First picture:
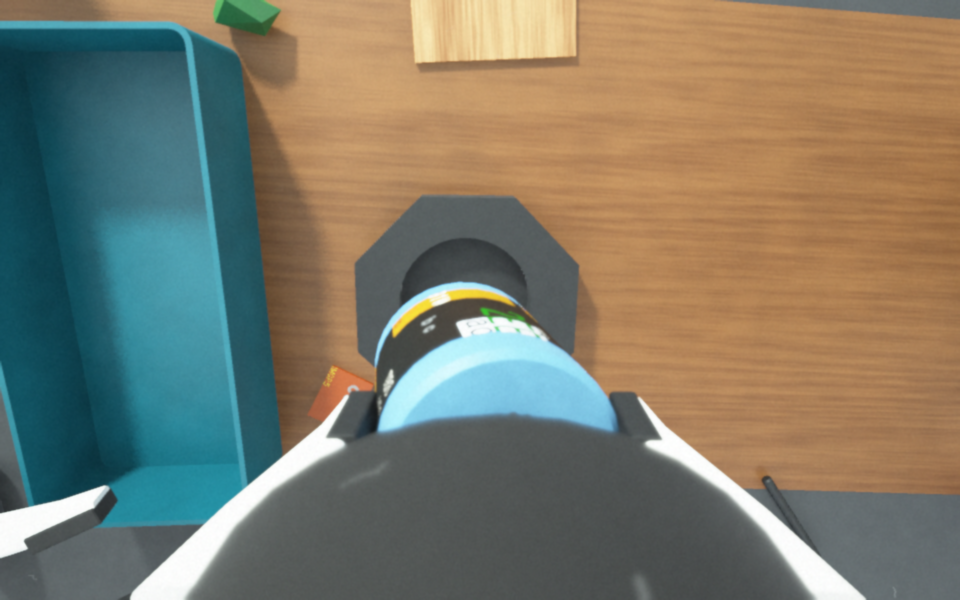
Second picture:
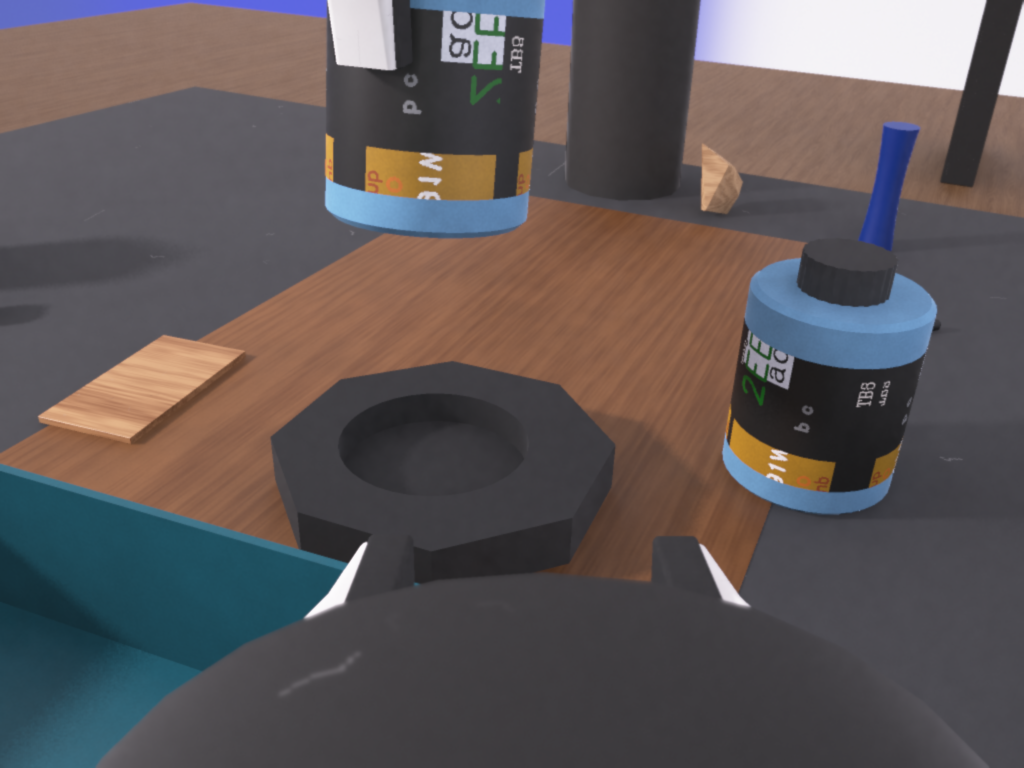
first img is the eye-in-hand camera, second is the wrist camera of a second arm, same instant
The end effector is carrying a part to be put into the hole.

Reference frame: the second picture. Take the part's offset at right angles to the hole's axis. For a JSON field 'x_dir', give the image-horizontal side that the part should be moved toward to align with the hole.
right

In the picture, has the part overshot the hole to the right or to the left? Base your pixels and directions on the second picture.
It has overshot to the left.

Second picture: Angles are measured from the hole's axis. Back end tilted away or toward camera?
away

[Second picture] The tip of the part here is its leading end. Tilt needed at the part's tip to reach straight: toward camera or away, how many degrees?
Away, 7°

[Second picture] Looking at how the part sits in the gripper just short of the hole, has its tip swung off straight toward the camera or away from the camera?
Its tip has swung 7° toward the camera.

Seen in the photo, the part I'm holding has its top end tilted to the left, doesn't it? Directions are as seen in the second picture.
No

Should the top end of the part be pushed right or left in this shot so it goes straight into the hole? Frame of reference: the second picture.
Left.

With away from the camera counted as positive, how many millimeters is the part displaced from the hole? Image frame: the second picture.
-3 mm

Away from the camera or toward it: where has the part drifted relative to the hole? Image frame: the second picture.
Toward it
